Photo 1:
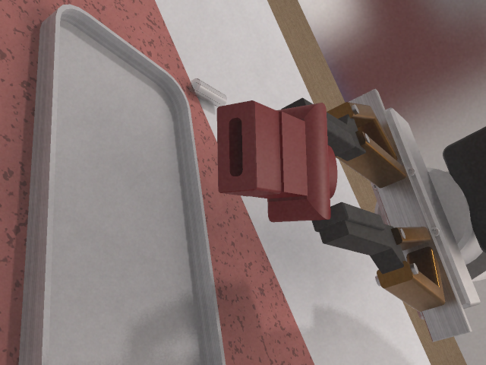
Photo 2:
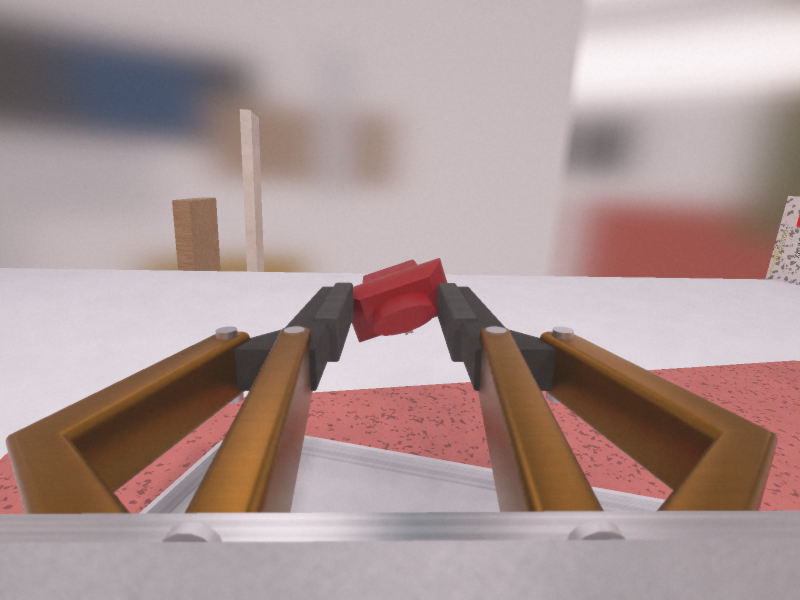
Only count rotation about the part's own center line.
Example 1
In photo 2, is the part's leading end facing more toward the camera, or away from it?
away
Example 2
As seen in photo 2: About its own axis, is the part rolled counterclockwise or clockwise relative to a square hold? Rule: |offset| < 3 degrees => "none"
counterclockwise
